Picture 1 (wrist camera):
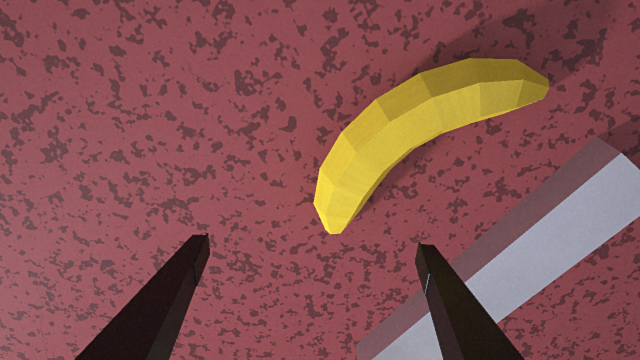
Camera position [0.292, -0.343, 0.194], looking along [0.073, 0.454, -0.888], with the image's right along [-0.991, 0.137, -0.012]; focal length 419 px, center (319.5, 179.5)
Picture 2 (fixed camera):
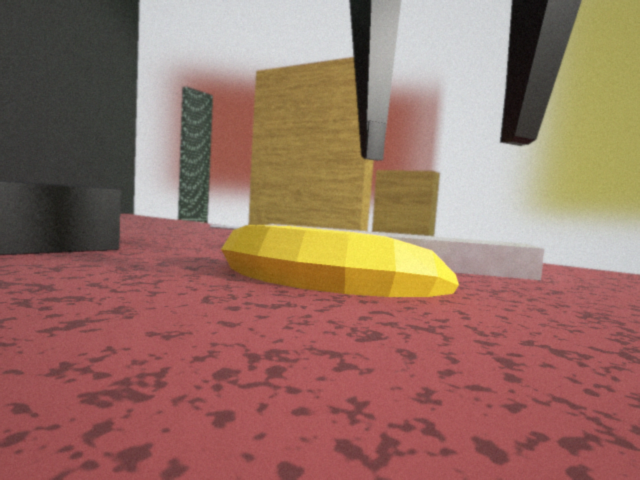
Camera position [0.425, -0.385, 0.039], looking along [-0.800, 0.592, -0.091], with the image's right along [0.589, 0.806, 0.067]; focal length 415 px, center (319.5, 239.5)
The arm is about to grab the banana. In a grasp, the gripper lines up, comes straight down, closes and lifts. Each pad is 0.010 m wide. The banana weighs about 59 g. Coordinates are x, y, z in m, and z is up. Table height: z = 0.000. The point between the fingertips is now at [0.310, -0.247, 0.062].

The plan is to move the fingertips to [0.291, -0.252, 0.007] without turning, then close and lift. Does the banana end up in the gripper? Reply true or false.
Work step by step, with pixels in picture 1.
Open fingertips: [271, 164] and [432, 171]
Their height above the table: 0.007 m
Way in: clear.
The fingers overlap it by 0.020 m from their tips.
Width at the pads: 0.035 m
Once gripped, the pads press on it about 10° from head-on.
Weight: about 59 g
Center of mass: [404, 135], 0.032 m horizontally from the middle of where it's gripped
The pads can hold that.
Answer: true

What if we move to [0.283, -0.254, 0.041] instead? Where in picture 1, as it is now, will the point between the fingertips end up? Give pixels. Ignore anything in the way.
[373, 196]

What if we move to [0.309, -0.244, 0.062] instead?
[314, 253]

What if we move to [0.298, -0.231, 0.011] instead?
[343, 209]

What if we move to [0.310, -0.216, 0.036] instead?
[323, 266]

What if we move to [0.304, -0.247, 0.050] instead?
[326, 229]

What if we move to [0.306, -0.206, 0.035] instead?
[333, 282]

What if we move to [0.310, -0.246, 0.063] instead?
[313, 251]

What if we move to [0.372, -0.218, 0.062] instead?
[178, 316]
